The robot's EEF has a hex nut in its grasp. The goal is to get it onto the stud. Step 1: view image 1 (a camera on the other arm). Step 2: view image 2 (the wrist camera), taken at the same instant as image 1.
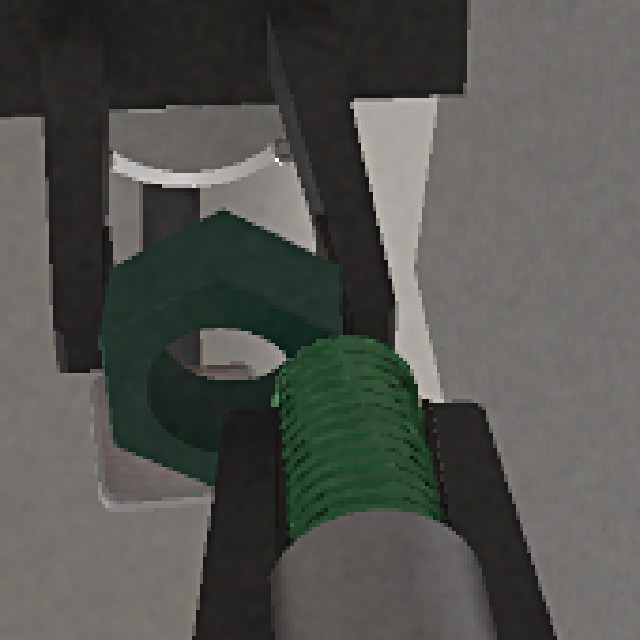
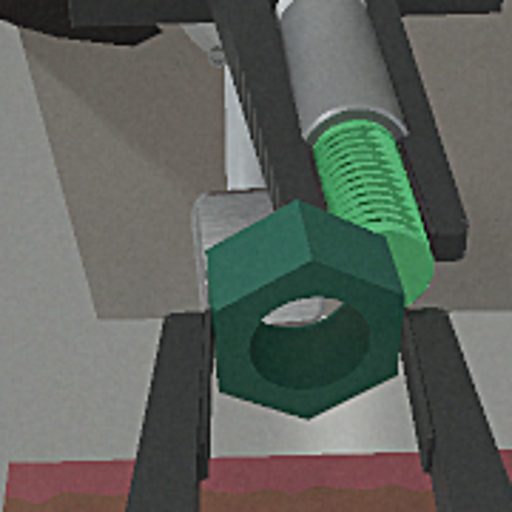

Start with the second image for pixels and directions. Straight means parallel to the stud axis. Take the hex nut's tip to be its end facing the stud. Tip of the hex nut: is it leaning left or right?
Left.

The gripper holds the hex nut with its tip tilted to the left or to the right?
The tip is tilted to the left.

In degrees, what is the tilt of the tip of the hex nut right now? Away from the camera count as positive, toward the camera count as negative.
-6°

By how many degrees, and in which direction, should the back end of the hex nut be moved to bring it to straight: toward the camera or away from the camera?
6°, toward the camera

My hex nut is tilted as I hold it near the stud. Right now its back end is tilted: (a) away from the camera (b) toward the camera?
a

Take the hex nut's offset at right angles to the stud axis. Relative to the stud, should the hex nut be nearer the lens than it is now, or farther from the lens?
Farther

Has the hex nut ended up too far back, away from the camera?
No

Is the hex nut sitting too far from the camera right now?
No

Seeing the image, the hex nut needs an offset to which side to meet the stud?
The right
